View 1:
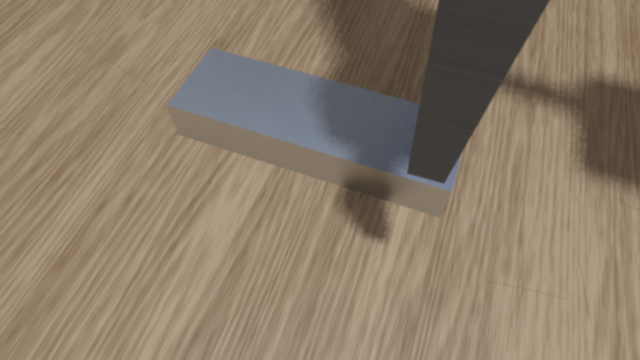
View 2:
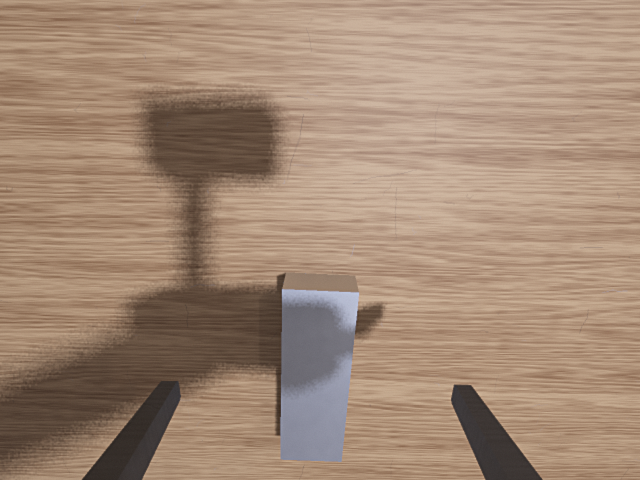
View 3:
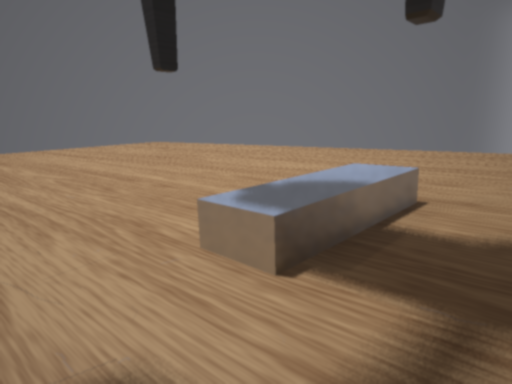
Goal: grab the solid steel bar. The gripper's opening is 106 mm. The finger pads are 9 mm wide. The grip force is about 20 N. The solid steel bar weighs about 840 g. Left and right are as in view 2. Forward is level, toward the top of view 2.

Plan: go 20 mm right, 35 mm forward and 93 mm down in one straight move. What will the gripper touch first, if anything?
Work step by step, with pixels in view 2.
Path of the gripper's tip: (316, 390) to (349, 230)
Height above the table: 74 mm to -19 mm
After 82 mm, a finger hits the table at (245, 244).
Answer: The table
